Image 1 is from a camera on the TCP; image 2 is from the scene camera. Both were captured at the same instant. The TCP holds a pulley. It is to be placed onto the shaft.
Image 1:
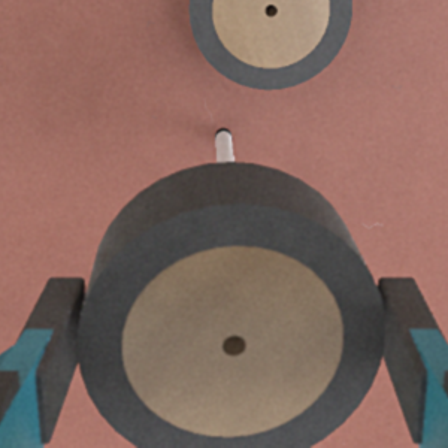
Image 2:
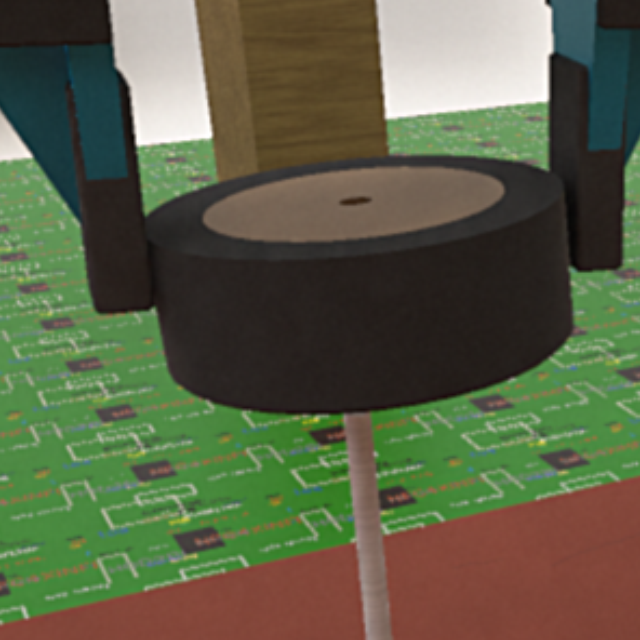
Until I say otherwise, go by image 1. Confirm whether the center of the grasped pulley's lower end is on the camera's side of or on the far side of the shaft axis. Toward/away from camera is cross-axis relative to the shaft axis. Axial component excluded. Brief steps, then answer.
Image 1: leading end at (226, 283), shaft at (234, 281)
Image 2: leading end at (375, 343), shaft at (356, 411)
Let g be the gap along the axis, d the offset away from image 1's camera, and s the offset to the right in image 1
s ≈ -1.6 mm
In image 1 it looks 0.3 mm out along the axis: 0.52 g + 0.85 d + 0.01 s = 0.3
In image 2 it looks 8.8 mm out along the axis: 0.94 g + 0.34 d - 0.08 s = 8.8
Solving: g = 11.7 mm, d = -6.8 mm
=> Camera's side
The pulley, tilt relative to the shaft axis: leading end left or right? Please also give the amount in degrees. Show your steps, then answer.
Leading end at (226, 283)
10 mm back along its center line: (230, 314)
If it were straight, that would be at (228, 313)
The difference has a component of 2.1 px right
At about 5.47 px/mm, that's 2.1 / 5.47 = 0.4 mm
Its back end leans asin(0.4 / 10) = 2° that way, so its leading end points left
=> 2 degrees left
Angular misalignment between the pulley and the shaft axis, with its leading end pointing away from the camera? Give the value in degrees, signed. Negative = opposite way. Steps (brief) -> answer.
Leading end at (226, 283)
10 mm back along its center line: (230, 314)
If it were straight, that would be at (228, 313)
The difference has a component of 0.7 px away from the camera
At about 4.79 px/mm, that's 0.7 / 4.79 = 0.1 mm
Its back end leans asin(0.1 / 10) = 1° that way, so its leading end points towards the camera
=> -1
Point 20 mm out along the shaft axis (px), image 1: (238, 339)
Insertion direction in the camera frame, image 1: [-0.04, -0.26, 0.97]
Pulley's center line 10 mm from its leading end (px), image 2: (364, 269)
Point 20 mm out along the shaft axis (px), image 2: (342, 270)
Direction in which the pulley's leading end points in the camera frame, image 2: [0.05, 0.91, 0.42]
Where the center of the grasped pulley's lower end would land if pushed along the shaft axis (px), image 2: (382, 426)
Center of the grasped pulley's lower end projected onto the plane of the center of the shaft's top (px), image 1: (224, 254)
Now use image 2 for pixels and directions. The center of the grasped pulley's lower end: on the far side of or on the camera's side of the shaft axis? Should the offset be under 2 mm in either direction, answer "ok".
Camera's side
